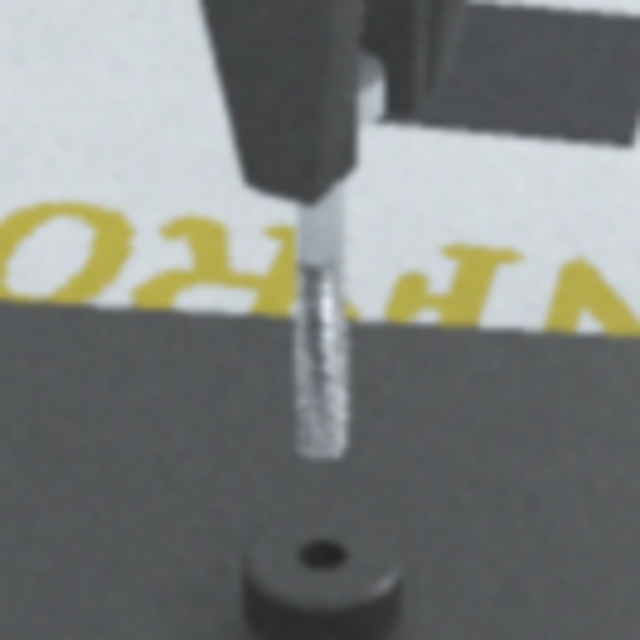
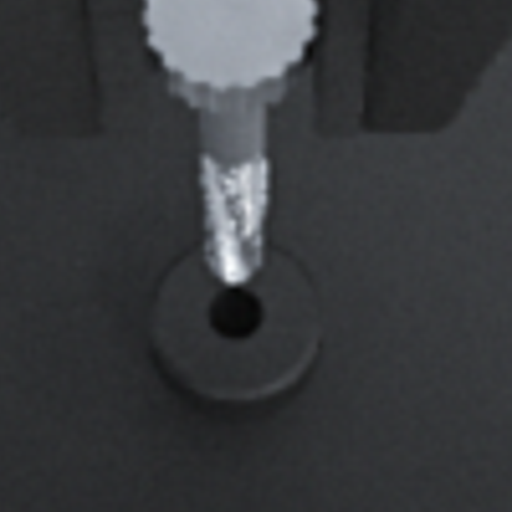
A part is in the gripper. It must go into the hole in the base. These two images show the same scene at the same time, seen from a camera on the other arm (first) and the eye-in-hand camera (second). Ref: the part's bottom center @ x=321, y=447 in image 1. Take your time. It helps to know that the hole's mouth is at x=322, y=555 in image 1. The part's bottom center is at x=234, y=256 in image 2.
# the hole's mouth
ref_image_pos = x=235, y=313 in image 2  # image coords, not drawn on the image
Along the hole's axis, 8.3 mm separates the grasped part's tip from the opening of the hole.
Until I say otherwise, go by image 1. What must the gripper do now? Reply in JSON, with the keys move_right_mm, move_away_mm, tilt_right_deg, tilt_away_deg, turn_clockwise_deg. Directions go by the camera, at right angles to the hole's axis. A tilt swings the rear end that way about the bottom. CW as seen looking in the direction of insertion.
{"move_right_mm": 0.0, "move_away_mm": 0.0, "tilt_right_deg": 0, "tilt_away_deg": 0, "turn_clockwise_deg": 0}
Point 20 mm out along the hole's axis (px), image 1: x=321, y=285
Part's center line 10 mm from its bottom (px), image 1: x=321, y=309
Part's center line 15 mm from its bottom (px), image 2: x=232, y=131
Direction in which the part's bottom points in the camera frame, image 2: [0.00, 0.49, 0.87]
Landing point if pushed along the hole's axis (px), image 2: x=235, y=313
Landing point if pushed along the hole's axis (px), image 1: x=322, y=555
